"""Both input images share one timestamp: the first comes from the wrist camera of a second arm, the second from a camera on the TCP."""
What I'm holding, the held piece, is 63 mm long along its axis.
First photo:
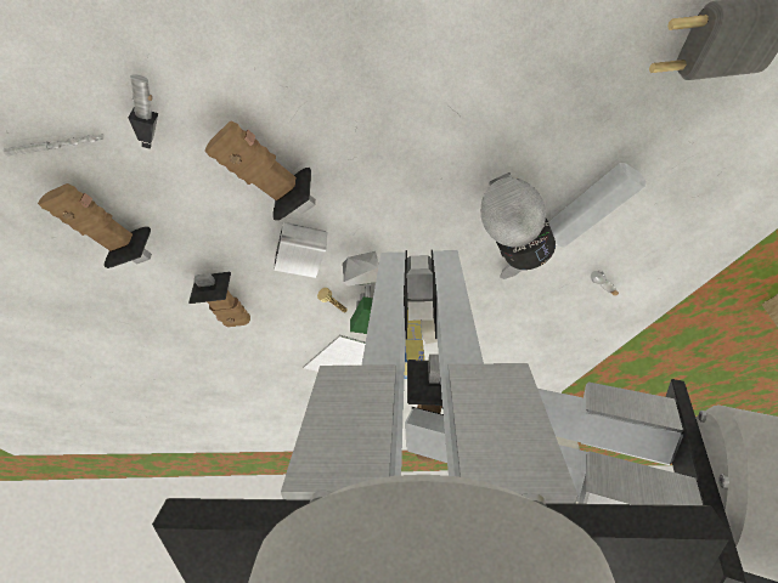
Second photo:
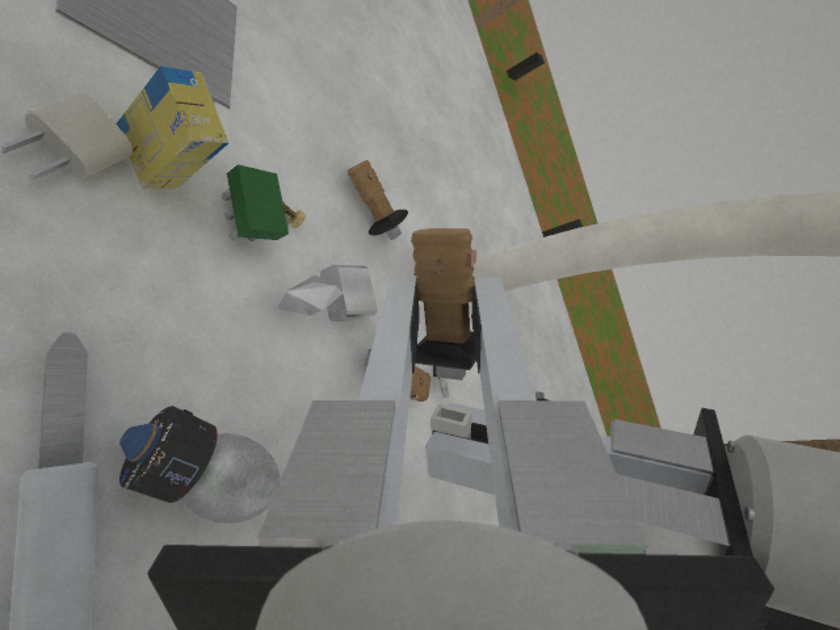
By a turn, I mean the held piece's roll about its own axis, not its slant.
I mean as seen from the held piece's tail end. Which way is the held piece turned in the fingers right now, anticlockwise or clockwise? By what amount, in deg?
clockwise, 21°

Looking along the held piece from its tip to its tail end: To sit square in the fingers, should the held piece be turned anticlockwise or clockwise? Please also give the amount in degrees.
clockwise, 21°

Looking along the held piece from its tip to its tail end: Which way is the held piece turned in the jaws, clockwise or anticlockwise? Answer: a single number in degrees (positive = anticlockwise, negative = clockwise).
21
